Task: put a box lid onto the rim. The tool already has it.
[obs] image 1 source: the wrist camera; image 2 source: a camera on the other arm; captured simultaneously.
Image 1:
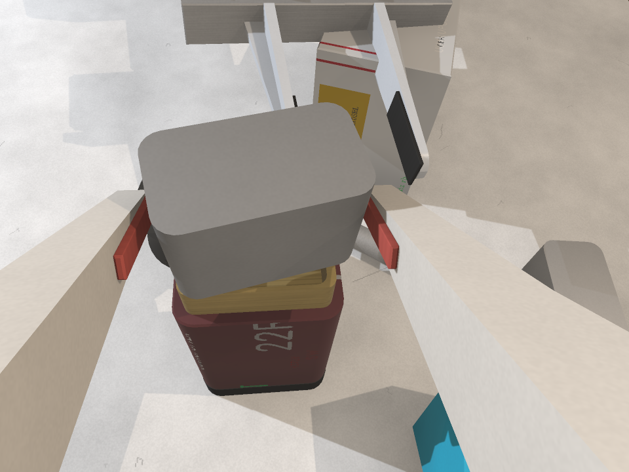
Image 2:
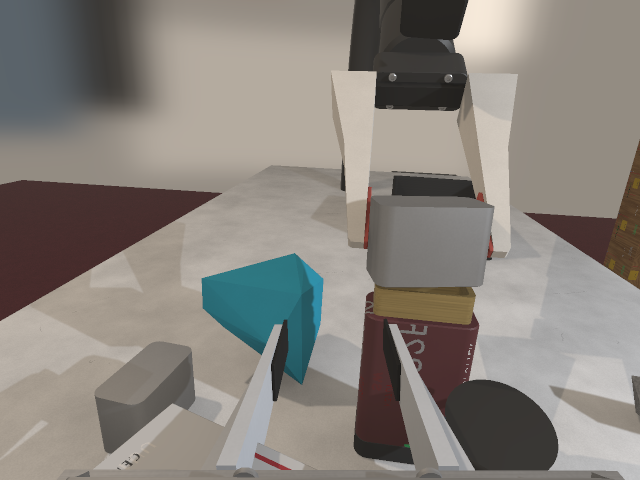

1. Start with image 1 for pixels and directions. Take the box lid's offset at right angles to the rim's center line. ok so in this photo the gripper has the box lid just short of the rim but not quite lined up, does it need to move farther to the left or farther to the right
farther to the left

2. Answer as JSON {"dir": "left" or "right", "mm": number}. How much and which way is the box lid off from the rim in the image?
{"dir": "right", "mm": 1}

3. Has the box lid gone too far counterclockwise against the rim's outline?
Yes

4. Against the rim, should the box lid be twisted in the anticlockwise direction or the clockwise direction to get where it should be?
clockwise

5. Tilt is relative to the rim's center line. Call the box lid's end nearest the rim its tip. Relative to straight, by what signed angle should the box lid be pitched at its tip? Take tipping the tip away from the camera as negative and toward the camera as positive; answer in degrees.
+3.0°

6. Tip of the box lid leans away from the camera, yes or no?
Yes

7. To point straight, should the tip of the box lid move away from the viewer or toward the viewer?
toward

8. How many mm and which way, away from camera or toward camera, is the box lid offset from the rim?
3 mm away from the camera.

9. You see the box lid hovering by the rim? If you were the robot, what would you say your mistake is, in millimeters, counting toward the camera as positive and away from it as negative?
-3 mm

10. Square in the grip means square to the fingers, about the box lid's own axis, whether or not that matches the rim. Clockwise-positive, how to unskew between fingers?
+12.8°

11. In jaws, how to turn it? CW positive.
+12.8°
